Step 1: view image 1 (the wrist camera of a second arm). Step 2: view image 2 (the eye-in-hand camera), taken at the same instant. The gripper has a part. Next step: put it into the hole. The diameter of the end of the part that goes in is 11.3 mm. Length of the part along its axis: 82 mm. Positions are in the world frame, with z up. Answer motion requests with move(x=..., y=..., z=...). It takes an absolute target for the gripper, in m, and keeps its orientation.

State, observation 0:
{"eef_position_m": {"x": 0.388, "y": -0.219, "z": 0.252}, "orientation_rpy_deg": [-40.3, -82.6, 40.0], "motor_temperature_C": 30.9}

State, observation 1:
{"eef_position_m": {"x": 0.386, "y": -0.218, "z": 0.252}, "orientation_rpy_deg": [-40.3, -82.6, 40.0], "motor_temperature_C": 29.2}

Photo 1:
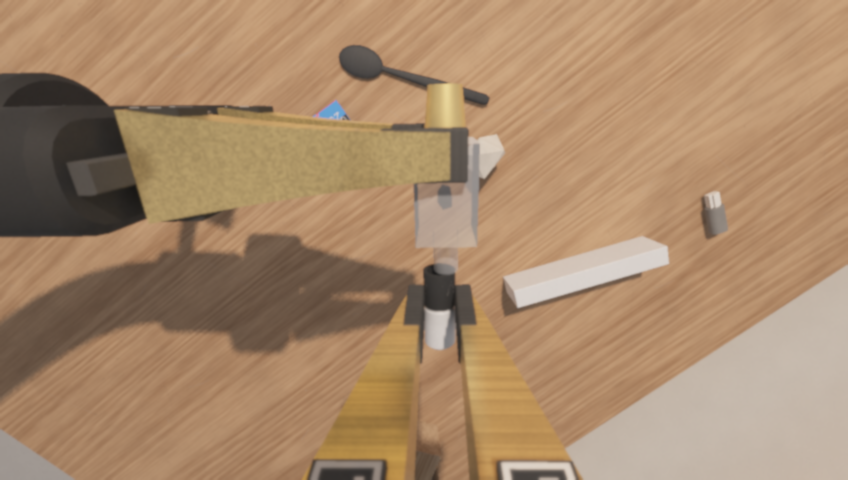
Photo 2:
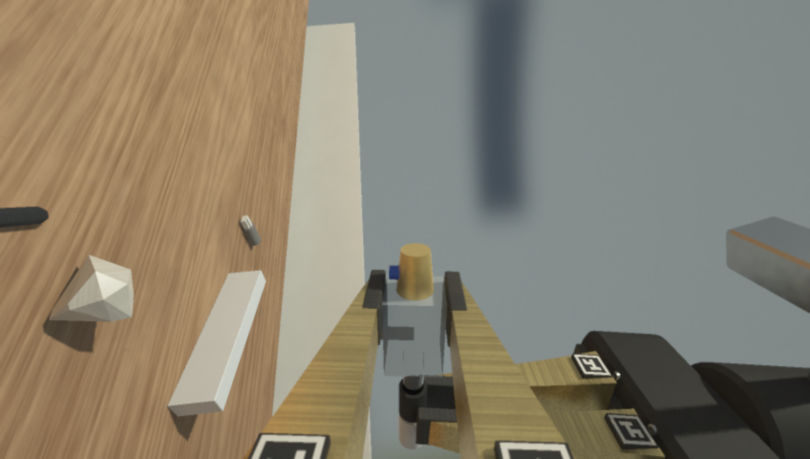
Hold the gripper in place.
move(x=0.386, y=-0.218, z=0.252)
